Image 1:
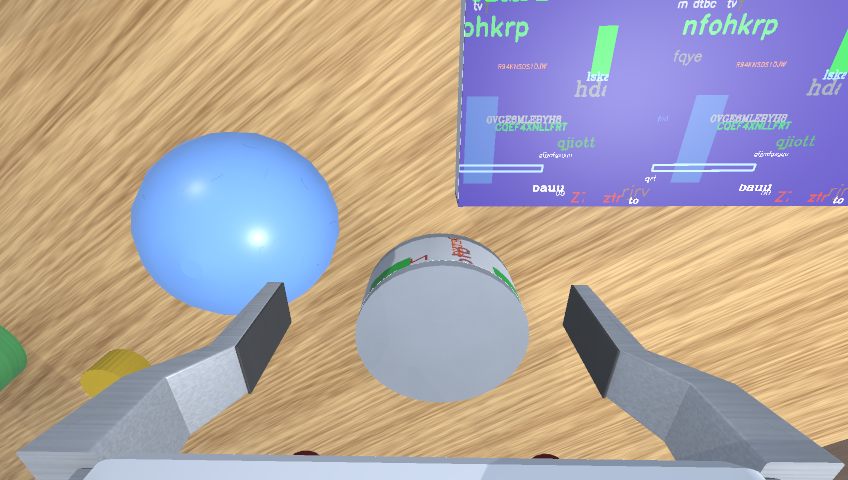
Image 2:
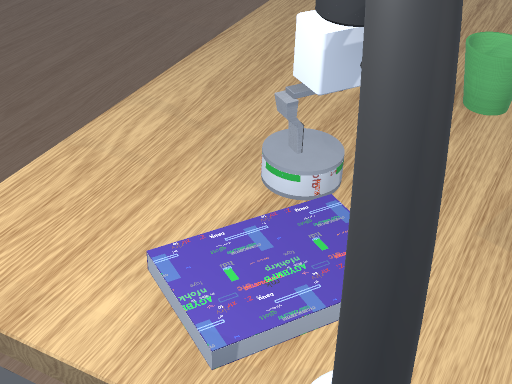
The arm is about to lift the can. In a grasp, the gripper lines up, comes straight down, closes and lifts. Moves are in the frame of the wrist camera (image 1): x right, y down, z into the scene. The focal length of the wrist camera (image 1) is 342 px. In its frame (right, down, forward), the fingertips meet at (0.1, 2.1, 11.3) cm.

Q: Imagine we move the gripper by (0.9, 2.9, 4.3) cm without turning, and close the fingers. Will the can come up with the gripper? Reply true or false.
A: false
